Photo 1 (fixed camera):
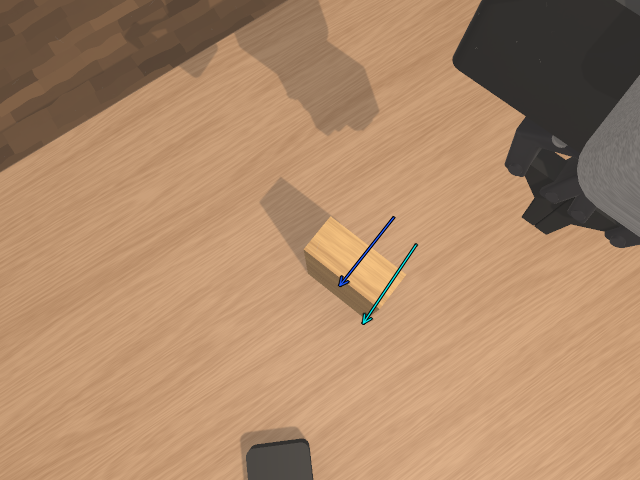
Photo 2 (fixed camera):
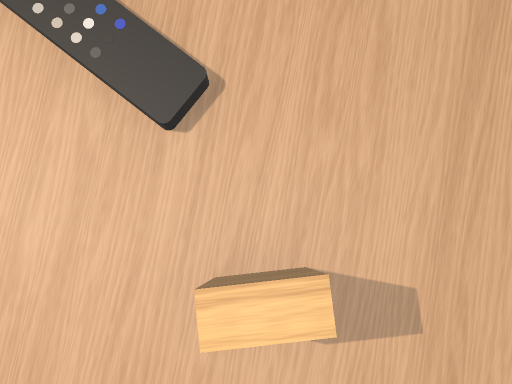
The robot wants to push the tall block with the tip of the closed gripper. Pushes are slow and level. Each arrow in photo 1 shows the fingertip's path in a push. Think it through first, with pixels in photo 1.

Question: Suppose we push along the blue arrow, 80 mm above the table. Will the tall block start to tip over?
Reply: Center of mass: (350, 274)
Path: (393, 217) to (339, 285)
The push is 80 mm up, and the edge of the base is 13 mm past the center of mass.
Tipping takes table friction over about 0.2, and most tables have more.
Answer: Yes
